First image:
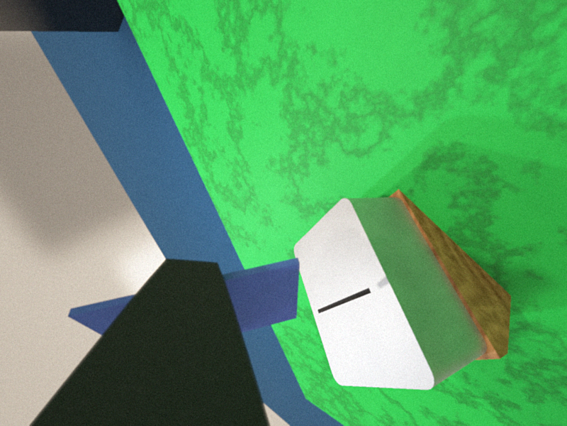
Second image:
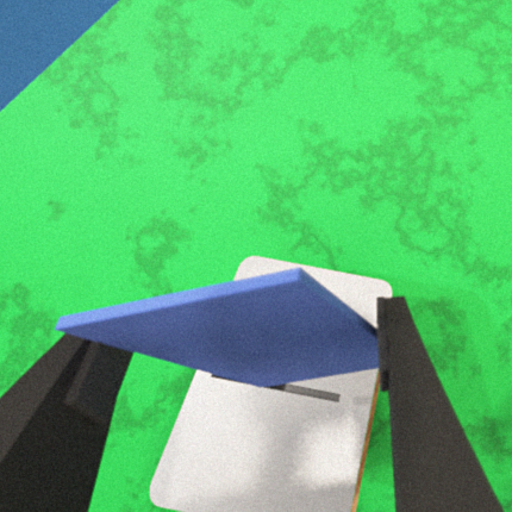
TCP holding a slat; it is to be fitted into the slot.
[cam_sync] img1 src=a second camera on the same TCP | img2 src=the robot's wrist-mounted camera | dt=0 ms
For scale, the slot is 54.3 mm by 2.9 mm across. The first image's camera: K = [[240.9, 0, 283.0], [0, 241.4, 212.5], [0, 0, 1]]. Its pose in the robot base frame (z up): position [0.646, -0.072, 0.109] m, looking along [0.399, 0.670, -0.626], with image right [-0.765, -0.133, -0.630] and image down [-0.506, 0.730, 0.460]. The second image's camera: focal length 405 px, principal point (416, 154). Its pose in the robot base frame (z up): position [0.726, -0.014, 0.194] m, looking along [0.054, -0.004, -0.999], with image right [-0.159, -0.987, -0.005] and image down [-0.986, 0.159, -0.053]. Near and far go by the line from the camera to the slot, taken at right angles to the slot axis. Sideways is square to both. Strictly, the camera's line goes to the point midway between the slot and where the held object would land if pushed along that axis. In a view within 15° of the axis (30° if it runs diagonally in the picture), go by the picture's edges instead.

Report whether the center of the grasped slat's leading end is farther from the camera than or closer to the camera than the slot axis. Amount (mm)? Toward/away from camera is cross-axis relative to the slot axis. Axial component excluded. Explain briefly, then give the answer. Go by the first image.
The first image: leading end at (297, 293), slot at (340, 302)
The second image: leading end at (333, 371), slot at (275, 385)
Let g be the gap along the axis, d the offset away from the first image's camera, and s the offset downward in the first image
s ≈ -9.5 mm
In the first image it looks 16.8 mm out along the axis: 0.8 g + 0.61 d + 0.02 s = 16.8
In the second image it looks -16.9 mm out along the axis: 0.21 g + 0.98 d + 0.07 s = -16.9
Solving: g = 40.5 mm, d = -25.2 mm
Answer: Closer, 25.2 mm
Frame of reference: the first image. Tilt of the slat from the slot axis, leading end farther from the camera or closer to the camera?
Closer
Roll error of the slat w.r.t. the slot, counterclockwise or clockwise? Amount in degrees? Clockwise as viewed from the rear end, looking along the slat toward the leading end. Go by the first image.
Counterclockwise, 15°
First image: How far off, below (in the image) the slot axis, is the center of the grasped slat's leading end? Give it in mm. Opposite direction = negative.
-9.5
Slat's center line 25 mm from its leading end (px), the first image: (241, 306)
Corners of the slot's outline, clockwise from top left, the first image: (317, 309), (369, 287), (371, 293), (318, 313)
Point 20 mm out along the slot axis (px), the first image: (312, 310)
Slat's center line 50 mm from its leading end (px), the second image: (248, 333)
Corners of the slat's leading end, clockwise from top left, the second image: (261, 379), (409, 354), (410, 363), (260, 387)
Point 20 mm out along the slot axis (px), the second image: (264, 383)
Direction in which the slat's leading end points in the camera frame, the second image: [0.26, 0.59, 0.76]
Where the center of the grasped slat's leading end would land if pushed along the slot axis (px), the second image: (341, 379)
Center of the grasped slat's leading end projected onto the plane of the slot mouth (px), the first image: (363, 277)
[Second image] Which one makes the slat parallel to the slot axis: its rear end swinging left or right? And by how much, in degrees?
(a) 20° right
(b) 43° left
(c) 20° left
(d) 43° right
a
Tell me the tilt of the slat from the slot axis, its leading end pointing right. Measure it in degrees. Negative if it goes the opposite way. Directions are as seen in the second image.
20
